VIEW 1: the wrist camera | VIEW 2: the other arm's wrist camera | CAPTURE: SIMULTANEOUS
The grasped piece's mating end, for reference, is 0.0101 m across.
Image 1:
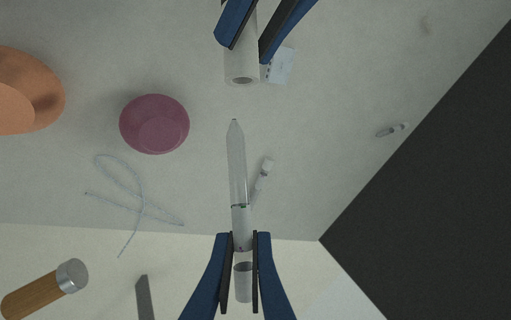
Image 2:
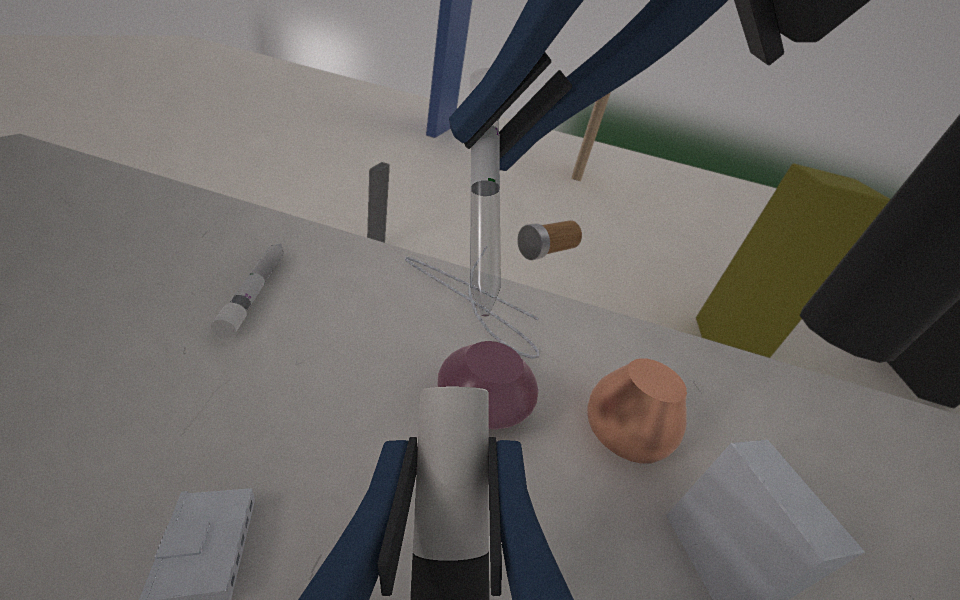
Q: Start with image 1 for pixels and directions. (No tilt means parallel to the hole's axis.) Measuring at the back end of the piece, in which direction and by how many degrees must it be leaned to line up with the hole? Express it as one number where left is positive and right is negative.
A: +2°

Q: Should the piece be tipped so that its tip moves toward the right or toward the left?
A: Its tip should move toward the right.

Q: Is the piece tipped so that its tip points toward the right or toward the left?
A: Its tip points toward the left.

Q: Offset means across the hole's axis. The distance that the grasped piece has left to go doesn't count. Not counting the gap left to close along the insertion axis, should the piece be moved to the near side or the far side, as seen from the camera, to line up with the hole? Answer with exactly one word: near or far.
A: far

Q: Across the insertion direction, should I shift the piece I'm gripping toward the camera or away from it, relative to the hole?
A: I should shift it away from the camera.

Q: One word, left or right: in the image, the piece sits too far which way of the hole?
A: left

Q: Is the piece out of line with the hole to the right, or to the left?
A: left

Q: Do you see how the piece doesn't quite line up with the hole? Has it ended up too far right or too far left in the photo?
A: It's ended up too far left.

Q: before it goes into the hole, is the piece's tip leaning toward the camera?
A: no

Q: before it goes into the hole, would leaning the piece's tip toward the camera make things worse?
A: no

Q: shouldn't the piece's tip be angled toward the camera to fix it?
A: yes
